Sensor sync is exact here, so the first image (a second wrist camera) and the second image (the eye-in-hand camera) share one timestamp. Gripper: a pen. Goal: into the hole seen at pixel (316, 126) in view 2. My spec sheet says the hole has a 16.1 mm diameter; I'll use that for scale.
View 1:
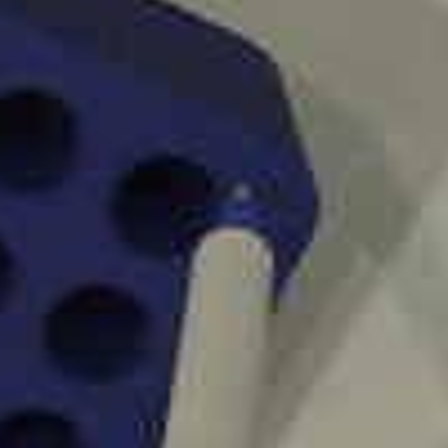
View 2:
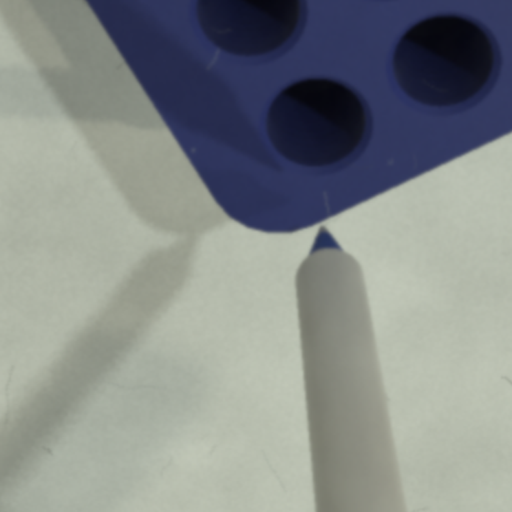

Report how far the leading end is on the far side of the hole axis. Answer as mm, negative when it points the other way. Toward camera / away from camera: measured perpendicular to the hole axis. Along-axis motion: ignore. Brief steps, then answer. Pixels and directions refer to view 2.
View 2: leading end at [322, 228], hole at [316, 126]
View 1: leading end at [242, 189], hole at [168, 210]
Let g be the gap along the axis, d the offset away from view 2's camera, and s the offset to the right in view 2
s ≈ -0.7 mm
In view 2 it looks 16.2 mm out along the axis: 0.47 g + 0.88 d = 16.2
In view 1 it looks -1.6 mm out along the axis: 0.37 g - 0.52 d - 0.77 s = -1.6
Solving: g = 11.5 mm, d = 12.3 mm
Answer: 12.3

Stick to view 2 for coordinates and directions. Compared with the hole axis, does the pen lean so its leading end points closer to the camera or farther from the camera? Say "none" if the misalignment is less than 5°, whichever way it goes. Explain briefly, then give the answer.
If it were straight, the pen would be seen about 31° from end-on
It's seen about 22° from end-on
Its tail end leans 31 - 22 = 9° closer to the camera, so its leading end points farther from the camera
Answer: farther
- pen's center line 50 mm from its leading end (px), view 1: [218, 383]
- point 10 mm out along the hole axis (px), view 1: [172, 236]
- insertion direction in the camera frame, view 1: [0.00, -0.42, 0.91]
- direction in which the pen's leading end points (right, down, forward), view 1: [0.14, -0.51, 0.85]
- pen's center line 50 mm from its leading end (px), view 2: [341, 366]
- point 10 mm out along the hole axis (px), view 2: [319, 156]
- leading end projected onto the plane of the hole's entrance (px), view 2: [318, 192]
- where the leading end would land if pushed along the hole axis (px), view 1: [236, 161]

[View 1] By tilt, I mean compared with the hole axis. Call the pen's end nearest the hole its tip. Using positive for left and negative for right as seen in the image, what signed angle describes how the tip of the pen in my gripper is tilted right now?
-9°

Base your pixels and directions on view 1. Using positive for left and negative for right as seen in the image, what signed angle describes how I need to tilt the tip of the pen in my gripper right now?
9°
